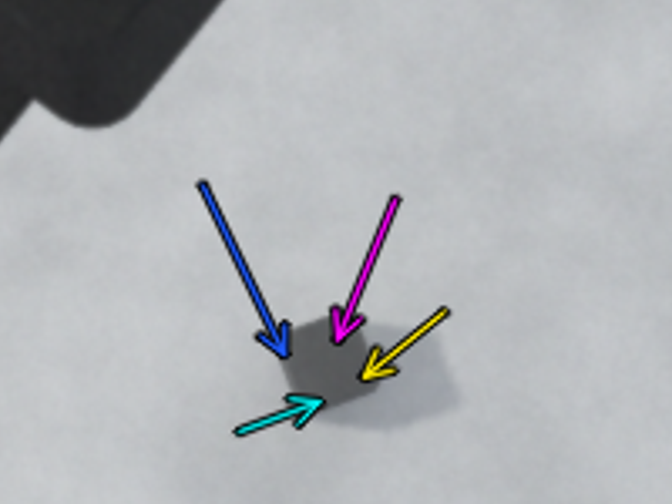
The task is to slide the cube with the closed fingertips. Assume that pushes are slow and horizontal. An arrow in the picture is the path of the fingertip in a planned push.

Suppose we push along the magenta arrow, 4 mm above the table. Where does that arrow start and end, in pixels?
From [395, 199] to [337, 339]

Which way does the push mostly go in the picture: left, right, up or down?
down

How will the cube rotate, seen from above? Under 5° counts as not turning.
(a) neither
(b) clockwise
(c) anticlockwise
a
